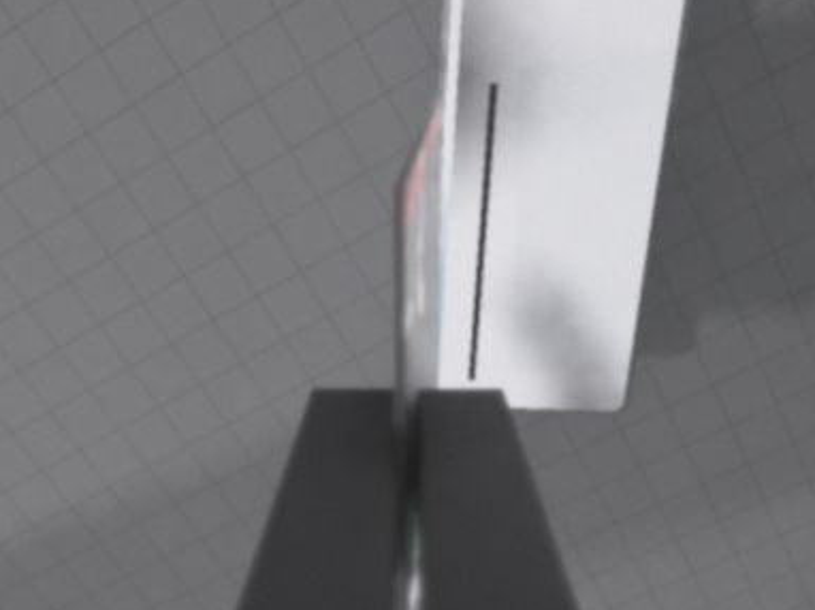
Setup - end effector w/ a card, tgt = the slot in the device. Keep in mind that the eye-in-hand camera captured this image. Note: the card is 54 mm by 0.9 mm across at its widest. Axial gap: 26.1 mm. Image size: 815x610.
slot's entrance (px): (482, 241)
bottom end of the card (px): (437, 270)
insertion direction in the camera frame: [0.00, -0.46, 0.89]
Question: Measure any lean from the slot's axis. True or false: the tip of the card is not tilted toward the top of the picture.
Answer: True
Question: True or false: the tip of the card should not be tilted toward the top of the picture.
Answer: False
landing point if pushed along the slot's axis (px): (433, 229)
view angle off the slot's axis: 15°
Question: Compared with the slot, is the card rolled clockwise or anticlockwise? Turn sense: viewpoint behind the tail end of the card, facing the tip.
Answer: anticlockwise
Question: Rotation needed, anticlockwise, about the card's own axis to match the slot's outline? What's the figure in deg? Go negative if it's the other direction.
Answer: -2
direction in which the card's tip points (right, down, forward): [0.06, -0.43, 0.90]
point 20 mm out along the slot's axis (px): (489, 272)
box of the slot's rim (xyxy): [468, 88, 497, 376]
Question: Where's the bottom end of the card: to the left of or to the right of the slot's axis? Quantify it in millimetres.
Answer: 8.8 mm left
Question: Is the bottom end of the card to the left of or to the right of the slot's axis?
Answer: left
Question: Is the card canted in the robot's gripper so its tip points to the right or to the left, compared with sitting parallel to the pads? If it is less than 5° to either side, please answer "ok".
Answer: ok
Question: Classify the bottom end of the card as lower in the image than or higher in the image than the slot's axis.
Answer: higher
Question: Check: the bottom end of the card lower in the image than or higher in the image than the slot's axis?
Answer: higher
